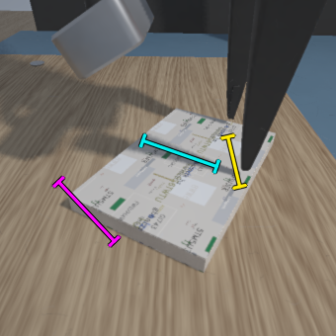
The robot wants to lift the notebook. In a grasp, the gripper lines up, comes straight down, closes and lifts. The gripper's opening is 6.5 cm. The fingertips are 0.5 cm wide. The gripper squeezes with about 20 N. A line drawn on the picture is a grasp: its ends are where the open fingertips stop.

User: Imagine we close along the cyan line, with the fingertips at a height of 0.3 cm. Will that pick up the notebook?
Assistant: No
